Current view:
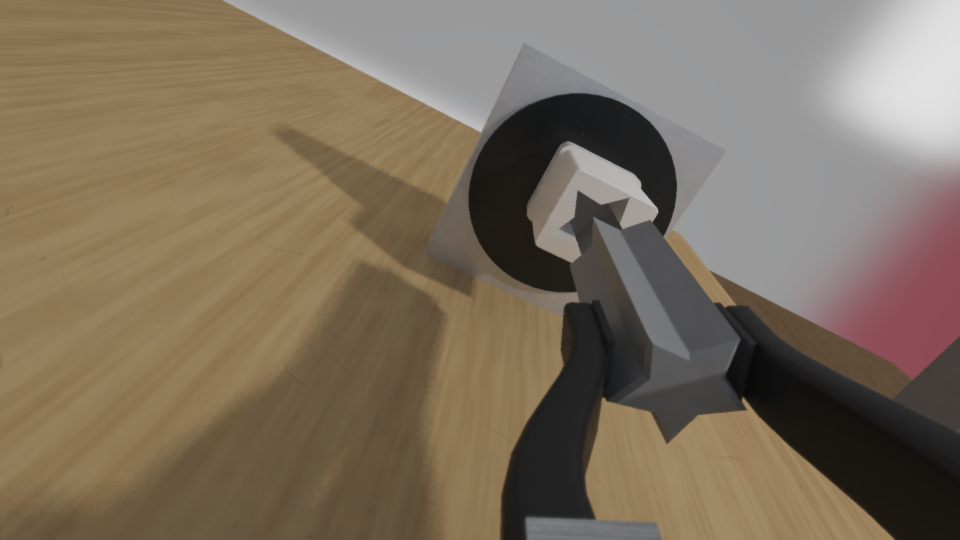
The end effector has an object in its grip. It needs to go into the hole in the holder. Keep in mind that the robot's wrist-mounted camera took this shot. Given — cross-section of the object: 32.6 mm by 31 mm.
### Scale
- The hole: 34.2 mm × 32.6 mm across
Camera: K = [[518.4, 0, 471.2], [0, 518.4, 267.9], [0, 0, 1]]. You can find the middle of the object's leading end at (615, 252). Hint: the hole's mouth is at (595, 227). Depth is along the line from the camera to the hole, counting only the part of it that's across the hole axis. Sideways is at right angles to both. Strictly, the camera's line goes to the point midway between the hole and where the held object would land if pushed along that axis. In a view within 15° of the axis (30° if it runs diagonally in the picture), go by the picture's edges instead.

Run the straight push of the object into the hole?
No. Twist the object 6° clockwise, as seen from its back end. Shift the object 2.8 mm left and 2.2 mm to the near side. Then slide it straight in.

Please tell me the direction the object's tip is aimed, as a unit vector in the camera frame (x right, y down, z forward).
[0.06, -0.42, 0.91]

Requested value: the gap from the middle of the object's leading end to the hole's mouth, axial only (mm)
25.3

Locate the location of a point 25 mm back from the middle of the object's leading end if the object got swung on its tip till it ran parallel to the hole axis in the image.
(629, 282)

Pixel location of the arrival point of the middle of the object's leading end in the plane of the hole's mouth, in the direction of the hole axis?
(603, 229)

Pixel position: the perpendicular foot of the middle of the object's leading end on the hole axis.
(605, 251)
